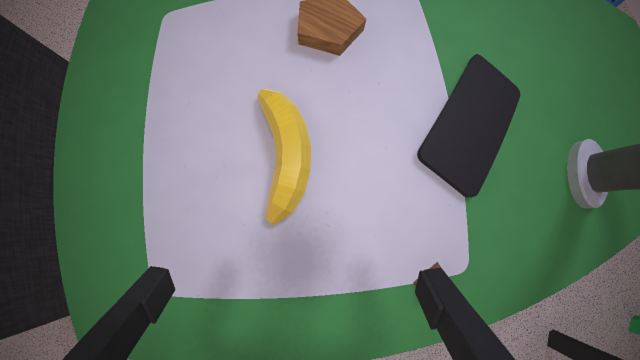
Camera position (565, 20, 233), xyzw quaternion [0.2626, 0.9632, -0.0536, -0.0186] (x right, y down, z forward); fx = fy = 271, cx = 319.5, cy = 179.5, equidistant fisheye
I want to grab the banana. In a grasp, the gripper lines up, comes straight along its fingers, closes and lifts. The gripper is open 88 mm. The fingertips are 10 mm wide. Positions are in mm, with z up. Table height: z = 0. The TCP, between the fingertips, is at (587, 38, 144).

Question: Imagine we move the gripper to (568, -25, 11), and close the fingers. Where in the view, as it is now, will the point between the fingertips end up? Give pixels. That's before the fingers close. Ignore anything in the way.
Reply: (287, 165)

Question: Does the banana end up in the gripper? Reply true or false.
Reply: true

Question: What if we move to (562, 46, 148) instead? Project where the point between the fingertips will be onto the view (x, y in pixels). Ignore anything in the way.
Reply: (369, 274)

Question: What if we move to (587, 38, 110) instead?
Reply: (296, 266)
